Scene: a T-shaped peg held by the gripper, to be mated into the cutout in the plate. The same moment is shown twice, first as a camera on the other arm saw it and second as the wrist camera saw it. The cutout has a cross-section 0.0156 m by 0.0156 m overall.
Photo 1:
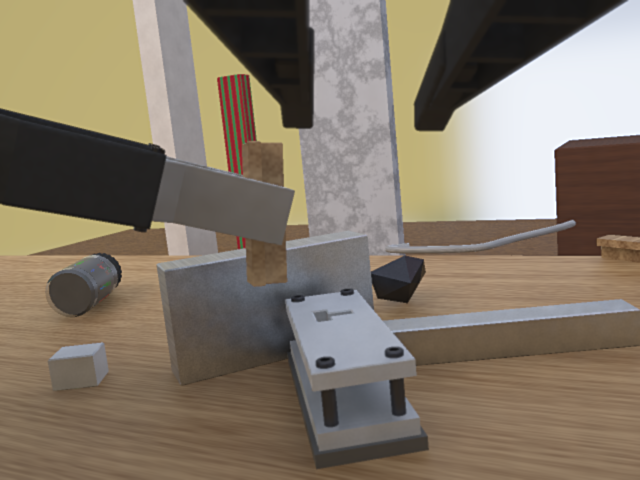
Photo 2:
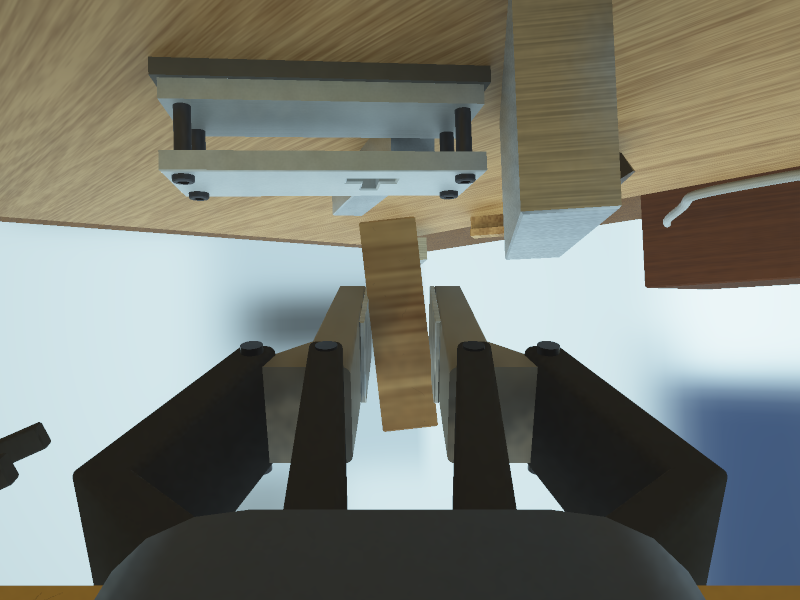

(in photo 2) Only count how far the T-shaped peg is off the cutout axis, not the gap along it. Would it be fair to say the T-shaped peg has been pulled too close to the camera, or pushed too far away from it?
pulled

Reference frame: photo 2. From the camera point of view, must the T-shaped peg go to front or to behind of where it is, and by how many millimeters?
To behind, 25.3 mm

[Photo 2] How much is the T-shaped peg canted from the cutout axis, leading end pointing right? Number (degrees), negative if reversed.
-4.6

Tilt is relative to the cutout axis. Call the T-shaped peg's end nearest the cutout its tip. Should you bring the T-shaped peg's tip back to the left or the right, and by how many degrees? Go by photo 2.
The right, 4.6°

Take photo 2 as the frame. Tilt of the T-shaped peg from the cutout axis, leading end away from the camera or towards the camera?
towards

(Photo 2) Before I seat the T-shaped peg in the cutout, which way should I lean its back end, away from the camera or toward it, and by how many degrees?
Toward the camera, by 5.2 degrees.

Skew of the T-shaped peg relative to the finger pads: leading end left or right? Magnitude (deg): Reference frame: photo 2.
left, 6.4°

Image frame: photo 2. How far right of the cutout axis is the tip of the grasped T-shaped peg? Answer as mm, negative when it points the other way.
4.7

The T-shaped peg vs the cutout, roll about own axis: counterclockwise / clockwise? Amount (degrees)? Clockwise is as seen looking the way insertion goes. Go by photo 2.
counterclockwise, 7.9°
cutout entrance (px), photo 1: [333, 313]
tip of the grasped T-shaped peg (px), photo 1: [268, 283]
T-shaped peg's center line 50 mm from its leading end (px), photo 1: [263, 161]
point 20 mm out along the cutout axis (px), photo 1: [329, 267]
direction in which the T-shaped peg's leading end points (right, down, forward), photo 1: [0.03, 1.00, 0.07]
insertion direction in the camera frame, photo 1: [0.10, 0.98, 0.16]
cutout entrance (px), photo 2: [370, 184]
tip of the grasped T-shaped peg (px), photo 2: [387, 221]
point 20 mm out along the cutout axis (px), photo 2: [372, 246]
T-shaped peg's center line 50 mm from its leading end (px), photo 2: [407, 396]
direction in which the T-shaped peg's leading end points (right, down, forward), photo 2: [-0.11, -0.99, -0.06]
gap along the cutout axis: 16.2 mm
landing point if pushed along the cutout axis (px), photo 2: [385, 163]
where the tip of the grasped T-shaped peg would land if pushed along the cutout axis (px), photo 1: [272, 320]
